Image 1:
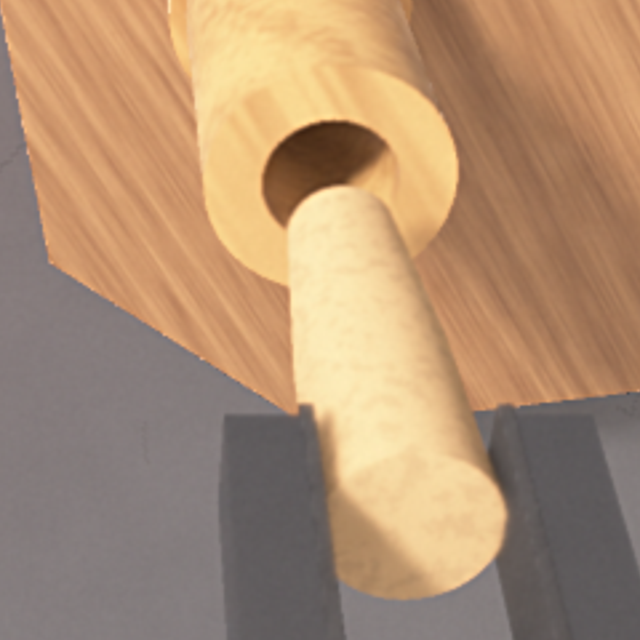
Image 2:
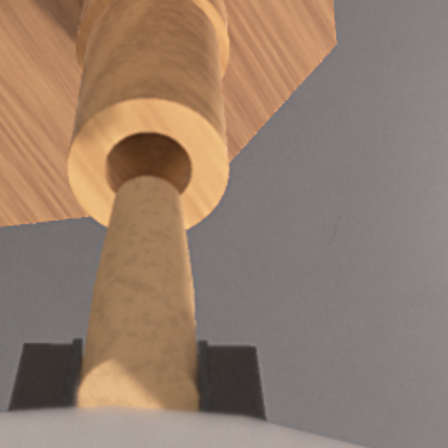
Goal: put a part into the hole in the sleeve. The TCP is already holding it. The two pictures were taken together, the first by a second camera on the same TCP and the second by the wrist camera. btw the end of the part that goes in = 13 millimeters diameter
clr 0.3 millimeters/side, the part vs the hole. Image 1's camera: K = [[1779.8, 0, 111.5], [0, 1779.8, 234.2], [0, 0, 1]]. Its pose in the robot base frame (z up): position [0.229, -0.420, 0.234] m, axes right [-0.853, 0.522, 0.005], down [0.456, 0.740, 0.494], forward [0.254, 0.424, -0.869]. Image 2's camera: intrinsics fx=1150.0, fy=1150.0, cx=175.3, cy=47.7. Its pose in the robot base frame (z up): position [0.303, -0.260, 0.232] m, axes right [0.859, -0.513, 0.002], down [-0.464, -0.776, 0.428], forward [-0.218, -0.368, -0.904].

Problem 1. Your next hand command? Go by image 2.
It's lined up and straight, so guide it straight in.
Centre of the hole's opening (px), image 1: (330, 181)
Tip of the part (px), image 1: (341, 233)
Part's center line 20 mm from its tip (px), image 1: (370, 356)
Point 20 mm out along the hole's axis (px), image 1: (355, 287)
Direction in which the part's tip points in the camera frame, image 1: [-0.01, -0.51, 0.86]
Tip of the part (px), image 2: (147, 206)
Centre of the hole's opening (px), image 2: (148, 170)
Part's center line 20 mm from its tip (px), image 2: (143, 287)
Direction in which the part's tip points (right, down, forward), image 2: [0.00, -0.41, 0.91]
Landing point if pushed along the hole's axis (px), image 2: (149, 169)
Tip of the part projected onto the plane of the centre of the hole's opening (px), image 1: (329, 182)
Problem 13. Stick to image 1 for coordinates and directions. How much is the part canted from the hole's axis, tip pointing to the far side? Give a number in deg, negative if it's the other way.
-1.3
